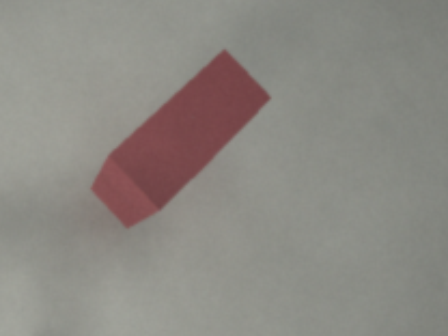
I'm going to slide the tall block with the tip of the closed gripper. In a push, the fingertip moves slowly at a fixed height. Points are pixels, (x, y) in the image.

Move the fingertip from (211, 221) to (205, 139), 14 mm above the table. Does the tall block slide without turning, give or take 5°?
No
